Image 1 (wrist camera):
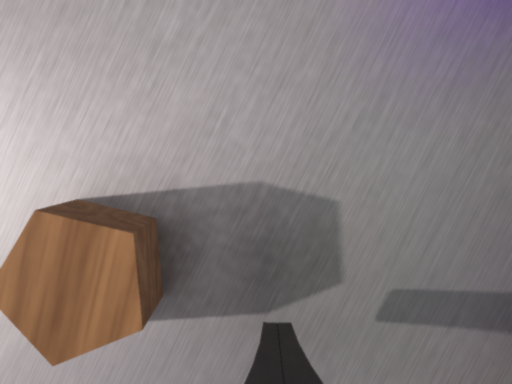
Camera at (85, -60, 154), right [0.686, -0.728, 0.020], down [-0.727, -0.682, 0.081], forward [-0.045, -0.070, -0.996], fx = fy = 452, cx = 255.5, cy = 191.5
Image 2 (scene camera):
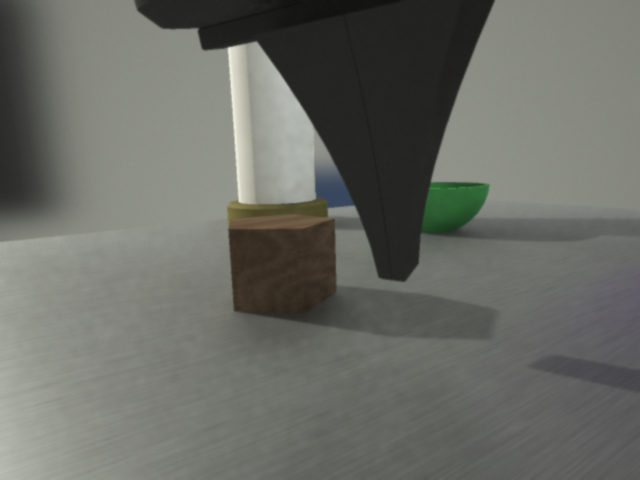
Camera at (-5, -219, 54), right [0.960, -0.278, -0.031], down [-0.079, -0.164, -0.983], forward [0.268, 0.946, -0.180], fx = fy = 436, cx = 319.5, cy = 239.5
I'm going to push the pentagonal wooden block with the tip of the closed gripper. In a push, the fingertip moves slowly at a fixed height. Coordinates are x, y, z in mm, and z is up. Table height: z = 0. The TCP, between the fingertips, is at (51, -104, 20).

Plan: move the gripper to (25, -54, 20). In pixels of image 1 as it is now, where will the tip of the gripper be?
(93, 289)

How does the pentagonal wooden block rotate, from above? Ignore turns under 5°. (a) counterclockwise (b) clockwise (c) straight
b

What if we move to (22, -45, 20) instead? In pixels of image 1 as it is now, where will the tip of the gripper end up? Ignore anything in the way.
(64, 273)

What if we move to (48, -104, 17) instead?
(268, 338)
